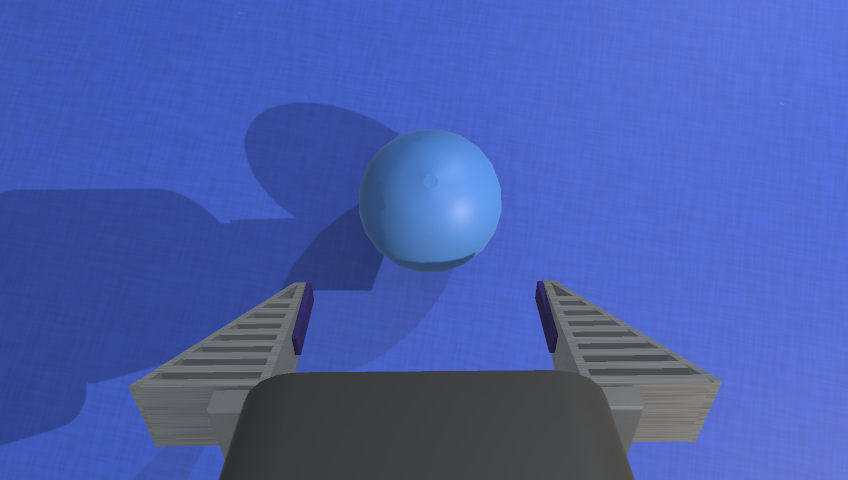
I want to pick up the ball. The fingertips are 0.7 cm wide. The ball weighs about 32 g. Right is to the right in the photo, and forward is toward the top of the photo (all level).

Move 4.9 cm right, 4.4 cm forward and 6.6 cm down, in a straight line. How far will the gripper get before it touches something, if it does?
About 3.1 cm

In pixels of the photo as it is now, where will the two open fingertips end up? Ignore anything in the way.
(464, 199) and (616, 197)

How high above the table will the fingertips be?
-2.5 cm
